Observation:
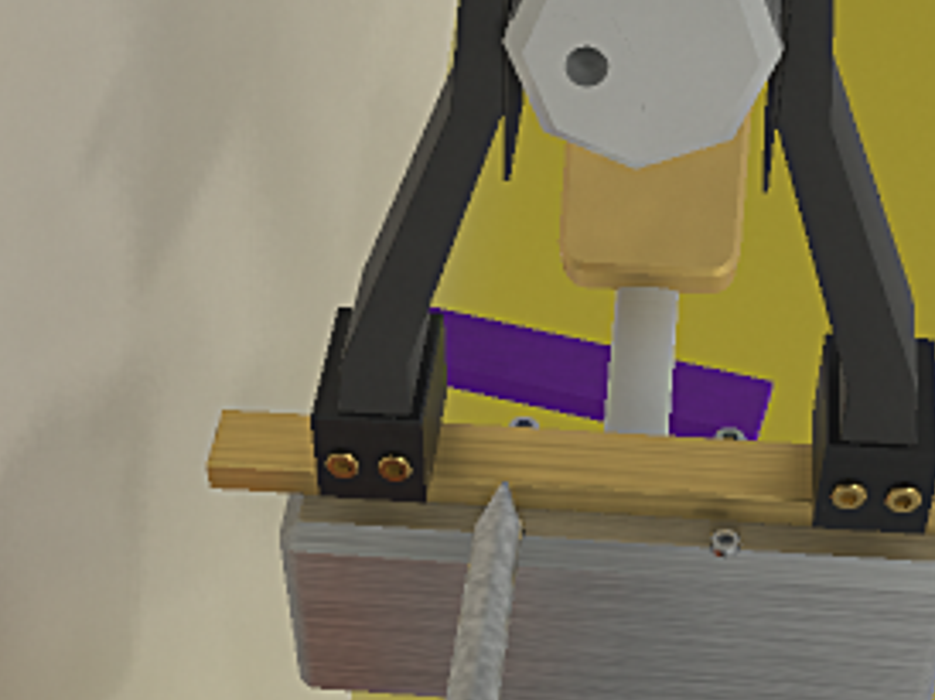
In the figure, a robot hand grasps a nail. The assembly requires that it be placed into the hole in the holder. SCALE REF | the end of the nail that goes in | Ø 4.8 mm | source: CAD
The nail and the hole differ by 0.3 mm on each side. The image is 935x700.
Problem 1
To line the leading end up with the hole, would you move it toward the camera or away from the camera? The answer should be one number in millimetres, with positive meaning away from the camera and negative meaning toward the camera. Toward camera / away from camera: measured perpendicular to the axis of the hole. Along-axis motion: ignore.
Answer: -5.8
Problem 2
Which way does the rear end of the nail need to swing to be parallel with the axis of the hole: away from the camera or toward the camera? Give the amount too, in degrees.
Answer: 0.0°
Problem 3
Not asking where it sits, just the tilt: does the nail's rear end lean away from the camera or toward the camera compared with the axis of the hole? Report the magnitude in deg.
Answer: 0.0°
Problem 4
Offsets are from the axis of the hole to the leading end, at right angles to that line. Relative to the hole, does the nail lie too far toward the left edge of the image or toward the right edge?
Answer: It lies too far toward the left edge.
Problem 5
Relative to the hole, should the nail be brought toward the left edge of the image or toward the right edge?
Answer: It should be brought toward the right edge.
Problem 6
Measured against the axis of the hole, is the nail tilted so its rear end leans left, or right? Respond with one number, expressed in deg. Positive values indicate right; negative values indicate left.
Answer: 0.0
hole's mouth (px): [586, 66]
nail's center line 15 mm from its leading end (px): [489, 590]
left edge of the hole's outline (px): [565, 63]
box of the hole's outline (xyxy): [564, 46, 608, 86]
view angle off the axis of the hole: 31.0°
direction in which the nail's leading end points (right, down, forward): [0.12, -0.78, 0.62]
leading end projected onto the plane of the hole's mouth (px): [562, 106]
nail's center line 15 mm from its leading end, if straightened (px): [489, 590]
